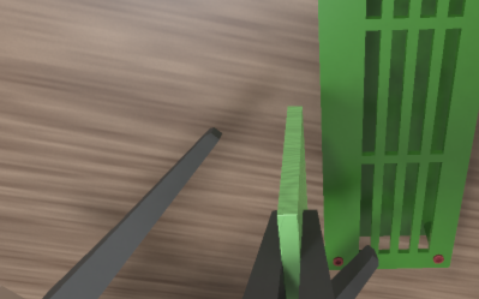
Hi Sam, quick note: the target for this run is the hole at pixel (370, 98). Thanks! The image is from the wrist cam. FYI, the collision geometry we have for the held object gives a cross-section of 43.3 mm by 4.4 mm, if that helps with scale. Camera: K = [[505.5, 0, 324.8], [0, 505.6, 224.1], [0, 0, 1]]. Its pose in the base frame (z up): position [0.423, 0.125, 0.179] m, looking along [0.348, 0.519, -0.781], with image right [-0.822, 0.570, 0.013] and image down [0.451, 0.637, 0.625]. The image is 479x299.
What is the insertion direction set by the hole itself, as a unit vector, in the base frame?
[0.00, 0.00, -1.00]

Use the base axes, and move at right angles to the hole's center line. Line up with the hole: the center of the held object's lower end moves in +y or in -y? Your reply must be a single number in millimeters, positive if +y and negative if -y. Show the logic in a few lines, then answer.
Move right ≈ 24.8 mm, along [-0.86, 0.52, 0.00]
Move away from the camera ≈ -16.0 mm, along [0.52, 0.86, 0.00]
y: 24.8 × 0.52 + -16.0 × 0.86 = -0.9 mm
Answer: -0.9

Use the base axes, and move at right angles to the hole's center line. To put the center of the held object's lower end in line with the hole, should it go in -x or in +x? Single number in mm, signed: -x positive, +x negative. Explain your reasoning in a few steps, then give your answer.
Move right ≈ 24.8 mm, along [-0.86, 0.52, 0.00]
Move away from the camera ≈ -16.0 mm, along [0.52, 0.86, 0.00]
x: 24.8 × -0.86 + -16.0 × 0.52 = -29.6 mm
Answer: 29.6

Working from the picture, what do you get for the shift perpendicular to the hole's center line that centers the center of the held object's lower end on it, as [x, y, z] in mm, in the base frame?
[-29.5, -0.9, 0.0]

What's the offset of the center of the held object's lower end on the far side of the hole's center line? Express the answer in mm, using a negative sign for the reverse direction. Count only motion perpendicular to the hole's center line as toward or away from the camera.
16.0

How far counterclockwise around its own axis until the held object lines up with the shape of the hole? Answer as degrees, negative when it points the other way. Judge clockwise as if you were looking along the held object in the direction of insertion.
0
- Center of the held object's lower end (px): [298, 167]
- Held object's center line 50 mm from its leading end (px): [293, 274]
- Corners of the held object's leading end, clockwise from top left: [287, 106], [302, 105], [308, 218], [295, 219]
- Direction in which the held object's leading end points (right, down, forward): [-0.02, -0.63, 0.78]
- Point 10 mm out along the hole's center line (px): [373, 112]
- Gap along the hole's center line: 14.0 mm
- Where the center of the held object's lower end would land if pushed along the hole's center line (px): [299, 145]
